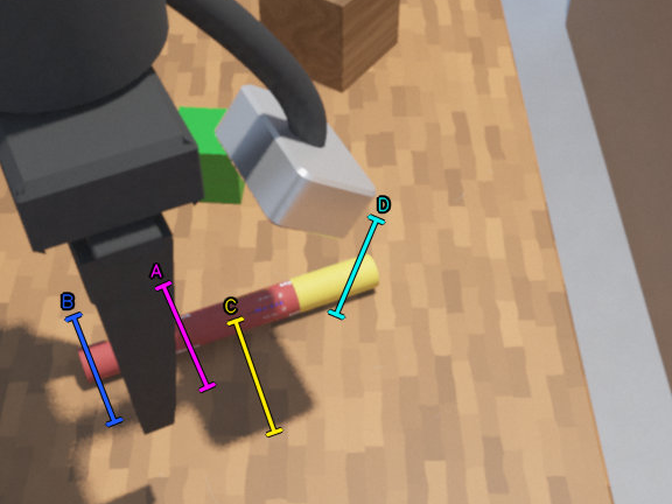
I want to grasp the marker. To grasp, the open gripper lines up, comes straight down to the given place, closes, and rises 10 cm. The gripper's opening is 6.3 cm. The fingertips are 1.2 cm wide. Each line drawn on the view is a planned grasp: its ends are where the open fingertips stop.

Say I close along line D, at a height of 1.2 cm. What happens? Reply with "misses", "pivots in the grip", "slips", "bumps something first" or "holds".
slips
